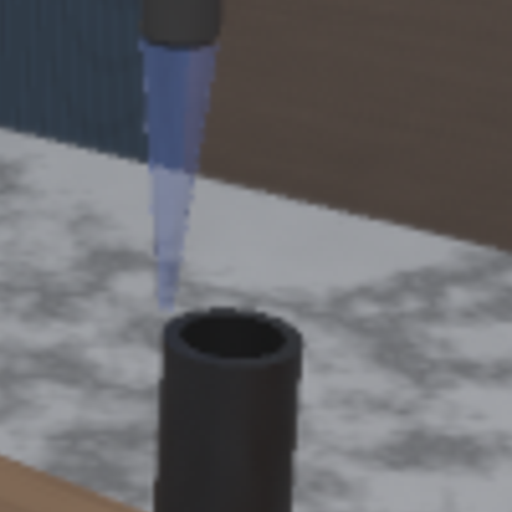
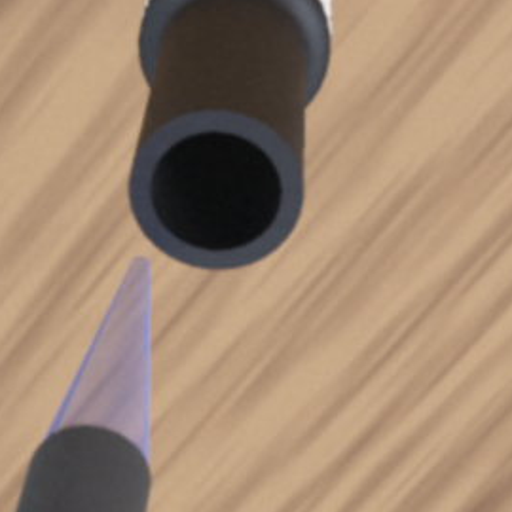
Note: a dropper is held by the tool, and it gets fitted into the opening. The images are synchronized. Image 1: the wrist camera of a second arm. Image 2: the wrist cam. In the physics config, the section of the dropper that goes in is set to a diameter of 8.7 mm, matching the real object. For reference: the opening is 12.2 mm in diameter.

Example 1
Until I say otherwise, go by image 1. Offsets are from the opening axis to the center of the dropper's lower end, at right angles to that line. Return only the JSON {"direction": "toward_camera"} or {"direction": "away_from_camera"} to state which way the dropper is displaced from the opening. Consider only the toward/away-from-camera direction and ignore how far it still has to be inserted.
{"direction": "away_from_camera"}
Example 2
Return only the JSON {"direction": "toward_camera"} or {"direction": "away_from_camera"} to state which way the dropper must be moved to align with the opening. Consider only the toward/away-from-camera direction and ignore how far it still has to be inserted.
{"direction": "toward_camera"}
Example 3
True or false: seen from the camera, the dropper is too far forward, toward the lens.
False
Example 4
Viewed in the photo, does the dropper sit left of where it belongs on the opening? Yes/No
Yes
